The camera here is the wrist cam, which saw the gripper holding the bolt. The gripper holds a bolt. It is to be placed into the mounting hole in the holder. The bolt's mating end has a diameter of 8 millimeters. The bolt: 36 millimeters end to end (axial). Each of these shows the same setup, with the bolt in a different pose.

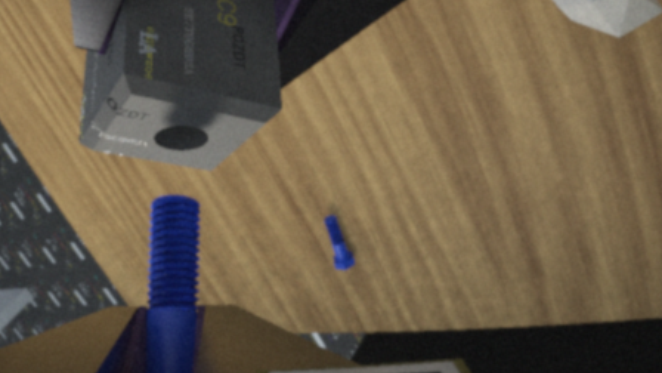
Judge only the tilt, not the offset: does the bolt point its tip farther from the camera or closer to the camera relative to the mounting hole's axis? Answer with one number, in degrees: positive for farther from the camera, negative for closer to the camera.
0

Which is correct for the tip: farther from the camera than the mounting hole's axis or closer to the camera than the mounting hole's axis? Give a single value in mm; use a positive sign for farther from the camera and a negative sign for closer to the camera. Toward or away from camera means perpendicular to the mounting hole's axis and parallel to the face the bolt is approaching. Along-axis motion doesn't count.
1.0

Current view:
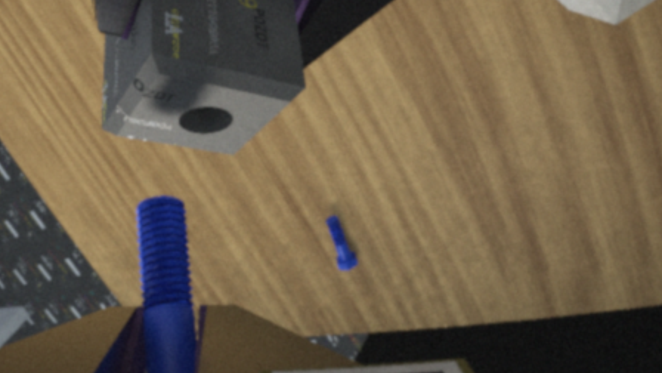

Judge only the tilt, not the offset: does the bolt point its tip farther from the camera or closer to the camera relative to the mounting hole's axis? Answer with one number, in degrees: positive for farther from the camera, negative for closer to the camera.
2

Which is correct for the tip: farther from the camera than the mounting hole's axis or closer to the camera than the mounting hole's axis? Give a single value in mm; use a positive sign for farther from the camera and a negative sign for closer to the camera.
3.3

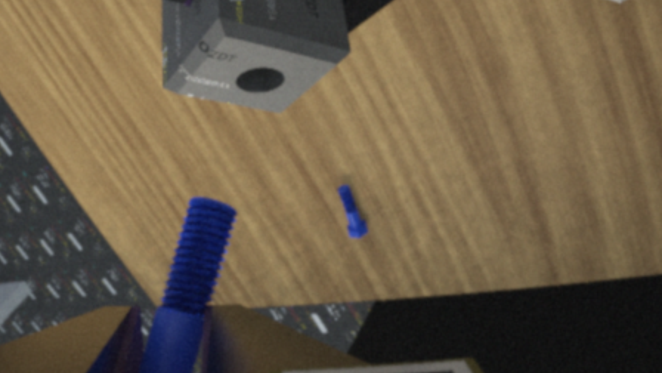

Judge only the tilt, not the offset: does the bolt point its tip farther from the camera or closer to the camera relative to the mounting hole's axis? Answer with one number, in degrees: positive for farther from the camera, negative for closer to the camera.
-4

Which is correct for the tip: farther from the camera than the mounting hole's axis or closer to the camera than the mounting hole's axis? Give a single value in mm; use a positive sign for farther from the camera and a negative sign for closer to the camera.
-8.1

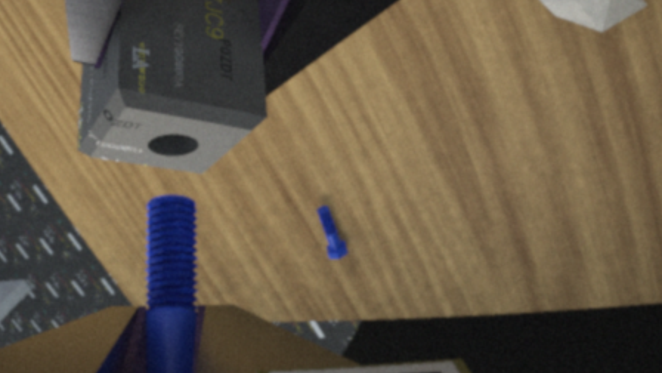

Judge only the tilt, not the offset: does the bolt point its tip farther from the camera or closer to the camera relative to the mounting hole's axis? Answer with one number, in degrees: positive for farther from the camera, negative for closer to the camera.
0

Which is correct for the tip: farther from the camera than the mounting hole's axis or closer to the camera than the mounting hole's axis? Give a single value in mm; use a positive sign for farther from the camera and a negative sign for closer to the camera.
-6.6

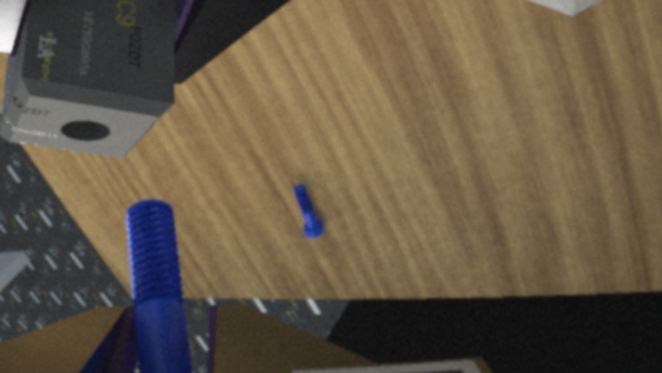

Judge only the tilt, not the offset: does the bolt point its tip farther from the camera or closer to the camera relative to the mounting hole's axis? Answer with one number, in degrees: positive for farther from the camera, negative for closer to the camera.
15

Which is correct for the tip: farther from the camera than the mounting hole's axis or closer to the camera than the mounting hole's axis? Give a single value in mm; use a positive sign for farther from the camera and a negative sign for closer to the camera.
-4.9

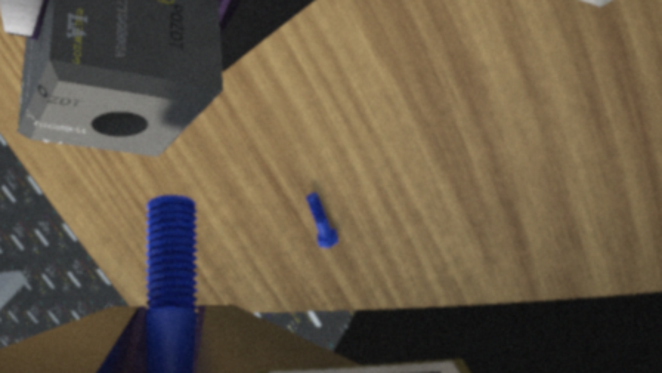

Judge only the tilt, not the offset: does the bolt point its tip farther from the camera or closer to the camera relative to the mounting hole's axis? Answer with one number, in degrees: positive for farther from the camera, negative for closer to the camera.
1

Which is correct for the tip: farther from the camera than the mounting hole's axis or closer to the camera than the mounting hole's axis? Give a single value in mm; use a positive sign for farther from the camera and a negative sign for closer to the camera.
5.7

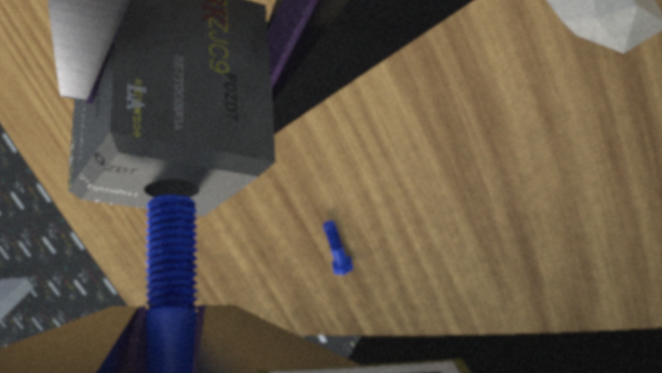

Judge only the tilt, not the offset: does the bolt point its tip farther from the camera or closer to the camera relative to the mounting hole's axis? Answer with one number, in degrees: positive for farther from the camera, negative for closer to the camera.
0

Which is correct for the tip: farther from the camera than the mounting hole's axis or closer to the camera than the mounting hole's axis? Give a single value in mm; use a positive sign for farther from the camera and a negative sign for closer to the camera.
0.0
